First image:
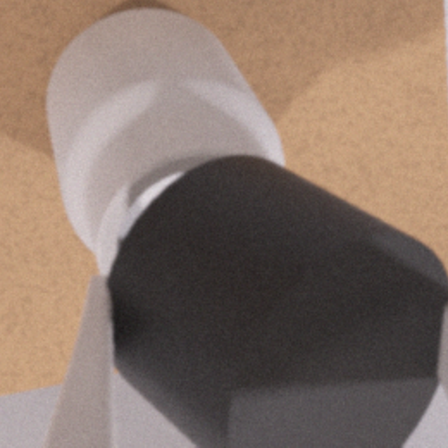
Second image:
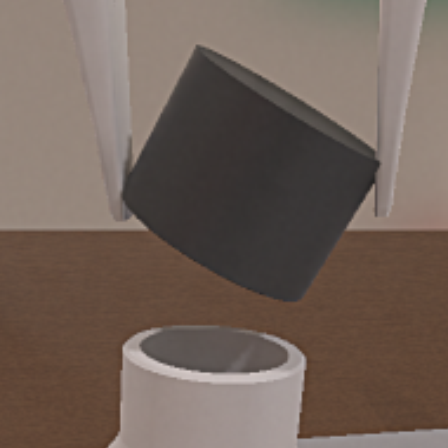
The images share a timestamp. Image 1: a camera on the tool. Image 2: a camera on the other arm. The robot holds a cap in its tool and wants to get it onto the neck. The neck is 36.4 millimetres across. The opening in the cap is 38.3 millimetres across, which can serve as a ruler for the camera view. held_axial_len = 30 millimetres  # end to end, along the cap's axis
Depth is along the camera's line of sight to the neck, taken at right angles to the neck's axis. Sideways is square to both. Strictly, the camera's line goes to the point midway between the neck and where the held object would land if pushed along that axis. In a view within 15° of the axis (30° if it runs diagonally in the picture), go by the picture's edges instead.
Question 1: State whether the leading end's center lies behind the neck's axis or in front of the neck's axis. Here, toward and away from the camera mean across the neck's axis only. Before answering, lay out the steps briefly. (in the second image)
The second image: leading end at (213, 244), neck at (214, 349)
The first image: leading end at (211, 277), neck at (200, 246)
Let g be the gap along the axis, d the offset away from the second image's camera, and s the offset to the right in the second image
s ≈ -1.8 mm
In the second image it looks 20.5 mm out along the axis: 0.96 g + 0.29 d = 20.5
In the first image it looks 5.1 mm out along the axis: 0.53 g - 0.82 d + 0.21 s = 5.1
Solving: g = 19.6 mm, d = 6.0 mm
=> Behind
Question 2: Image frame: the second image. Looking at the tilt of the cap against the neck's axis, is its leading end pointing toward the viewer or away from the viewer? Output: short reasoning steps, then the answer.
If it were straight, the cap would be seen about 79° from end-on
It's seen about 78° from end-on
Its rear end leans 79 - 78 = 1° toward the viewer, so its leading end points away from the viewer
=> Away
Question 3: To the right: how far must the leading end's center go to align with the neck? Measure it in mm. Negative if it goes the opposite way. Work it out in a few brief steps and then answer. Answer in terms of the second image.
Leading end at (213, 244), neck at (214, 349)
Gap along the axis ≈ 19.6 mm
Pushed straight on, it lands at (206, 340)
Its miss has a component of 8.9 px to the left
Scale that way ≈ 4.97 px/mm
Offset = 8.9 / 4.97 = 1.8 mm
=> 1.8
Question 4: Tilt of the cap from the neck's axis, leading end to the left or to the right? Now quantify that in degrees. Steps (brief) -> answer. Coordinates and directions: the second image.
Leading end at (213, 244)
20 mm back along its center line: (265, 152)
If it were straight, that would be at (220, 137)
The difference has a component of 45.7 px to the right
At about 5.3 px/mm, that's 45.7 / 5.3 = 8.6 mm
Its rear end leans asin(8.6 / 20) = 25° that way, so its leading end points to the left
=> 25 deg left
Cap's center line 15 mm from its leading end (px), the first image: (275, 323)
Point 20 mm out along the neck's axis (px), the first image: (226, 310)
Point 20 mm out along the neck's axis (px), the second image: (222, 249)
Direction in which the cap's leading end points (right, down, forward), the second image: [-0.49, 0.78, 0.40]
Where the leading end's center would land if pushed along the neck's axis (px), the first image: (187, 217)
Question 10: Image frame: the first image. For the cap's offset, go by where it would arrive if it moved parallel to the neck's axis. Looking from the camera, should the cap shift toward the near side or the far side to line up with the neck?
Far side
